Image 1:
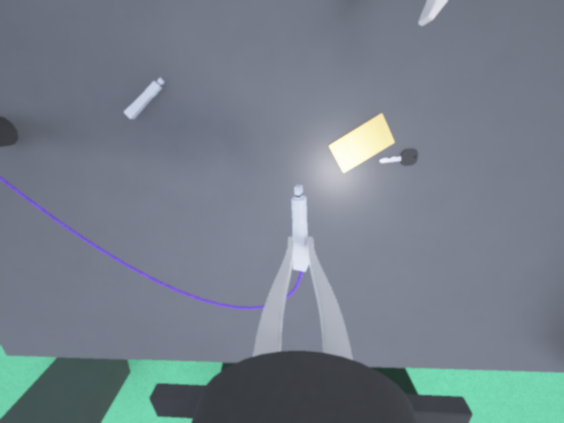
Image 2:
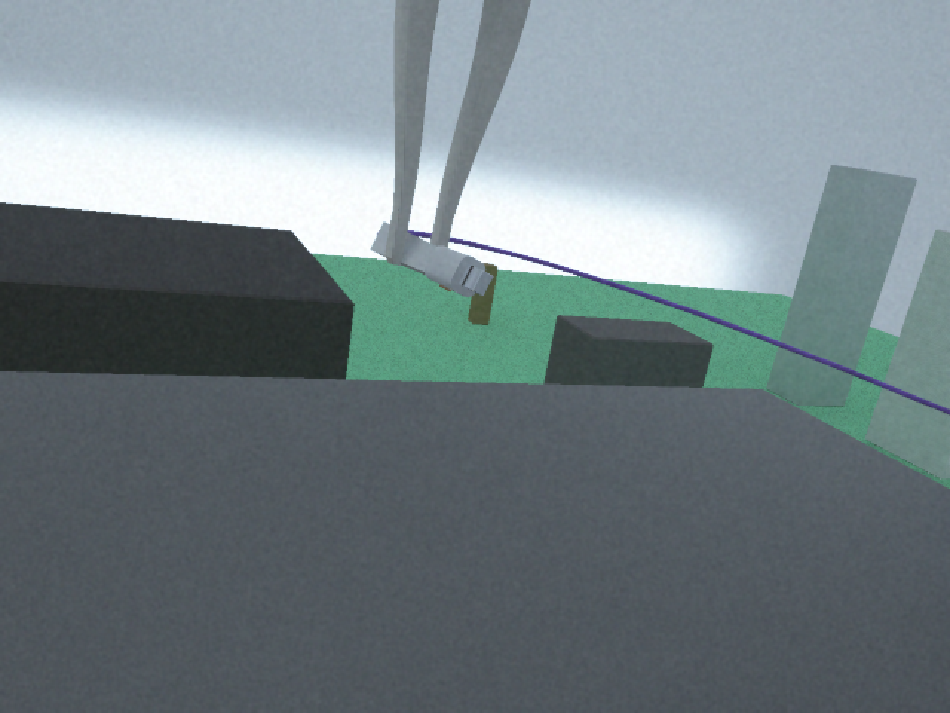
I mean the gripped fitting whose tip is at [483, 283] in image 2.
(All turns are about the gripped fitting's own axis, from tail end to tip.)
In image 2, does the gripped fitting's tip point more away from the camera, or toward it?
Toward
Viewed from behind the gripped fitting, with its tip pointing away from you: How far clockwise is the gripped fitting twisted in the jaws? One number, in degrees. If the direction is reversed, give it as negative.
-18
